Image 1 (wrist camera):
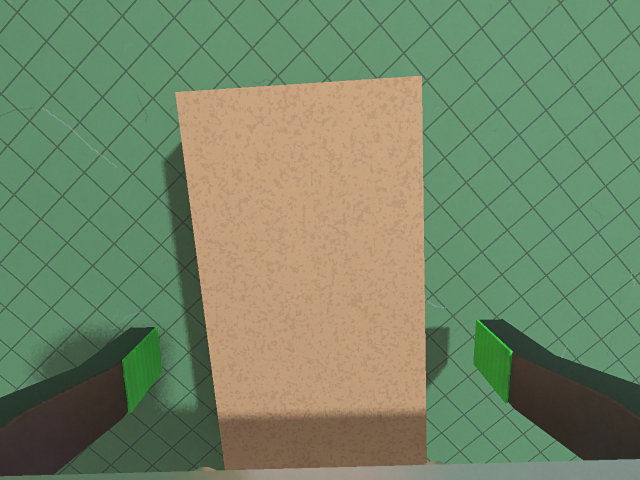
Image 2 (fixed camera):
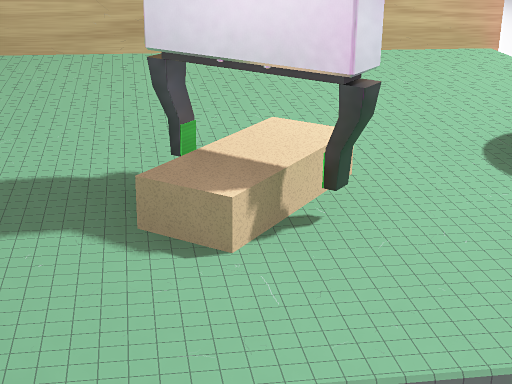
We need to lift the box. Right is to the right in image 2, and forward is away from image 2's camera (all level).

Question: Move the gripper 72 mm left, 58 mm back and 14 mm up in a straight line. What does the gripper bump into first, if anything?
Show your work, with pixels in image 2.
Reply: Path of the gripper's tip: [254, 168] to [129, 176]
Height above the table: 21 mm to 35 mm
After 58 mm, a finger hits the box at [247, 188].
Answer: The box
